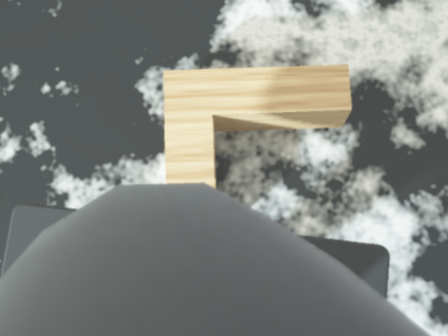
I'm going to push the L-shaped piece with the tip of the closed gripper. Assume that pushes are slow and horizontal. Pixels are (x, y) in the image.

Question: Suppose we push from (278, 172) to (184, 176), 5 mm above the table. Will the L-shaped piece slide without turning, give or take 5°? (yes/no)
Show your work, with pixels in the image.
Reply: In the image, it goes mostly left.
The center of mass is at (232, 129). Projected to the push's height, it's at (232, 135).
The push's line passes below the center of mass.
Pushing left, below the center of mass, turns it clockwise.
Answer: no
